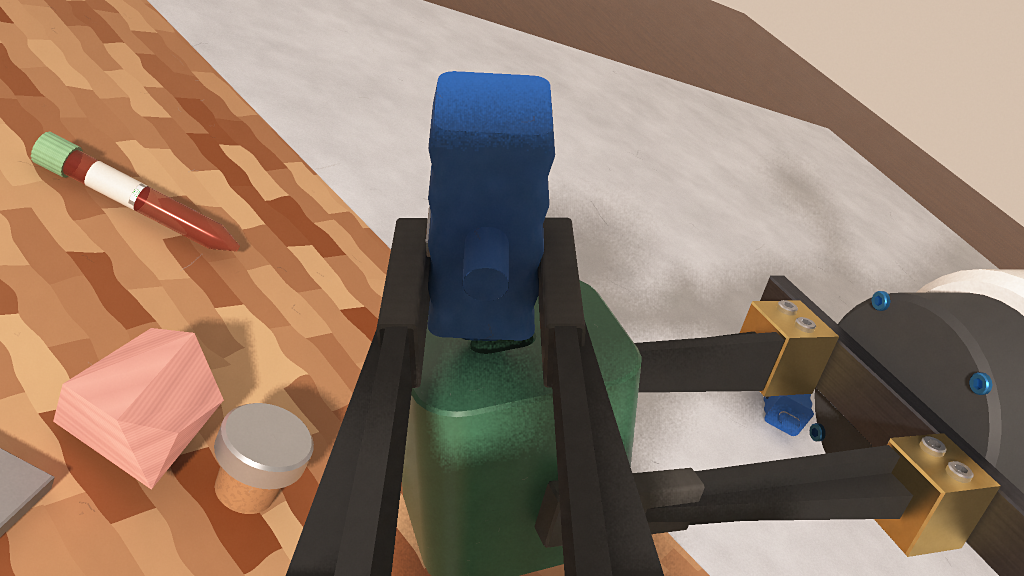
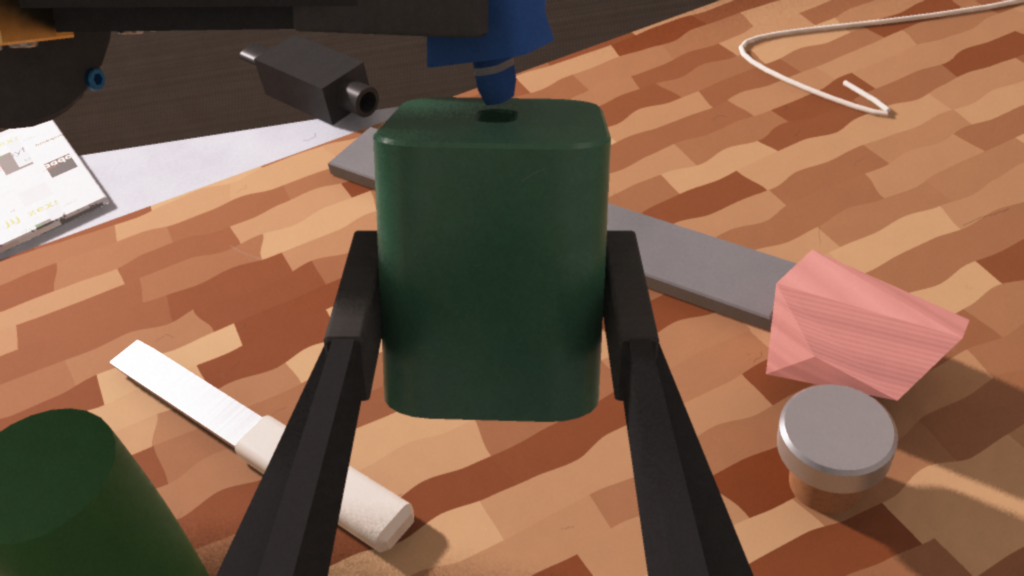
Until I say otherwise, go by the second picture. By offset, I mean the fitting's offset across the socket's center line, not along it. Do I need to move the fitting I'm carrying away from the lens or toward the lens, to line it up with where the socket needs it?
I need to move it toward the lens.

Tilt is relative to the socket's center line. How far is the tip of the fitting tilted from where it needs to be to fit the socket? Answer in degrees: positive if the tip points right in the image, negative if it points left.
+10°

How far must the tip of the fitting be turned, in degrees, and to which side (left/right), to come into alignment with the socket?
10 degrees, left
